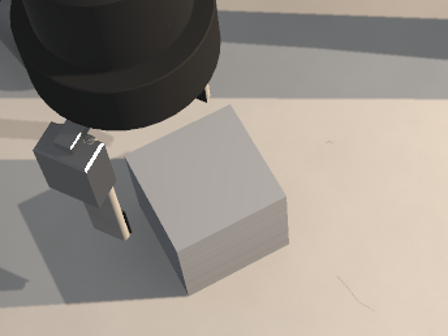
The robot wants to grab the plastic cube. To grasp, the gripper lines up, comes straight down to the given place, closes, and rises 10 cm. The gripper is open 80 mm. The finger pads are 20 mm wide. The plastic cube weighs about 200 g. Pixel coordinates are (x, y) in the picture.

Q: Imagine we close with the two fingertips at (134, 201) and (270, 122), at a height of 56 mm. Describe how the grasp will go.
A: It's held firmly, and lifts cleanly.
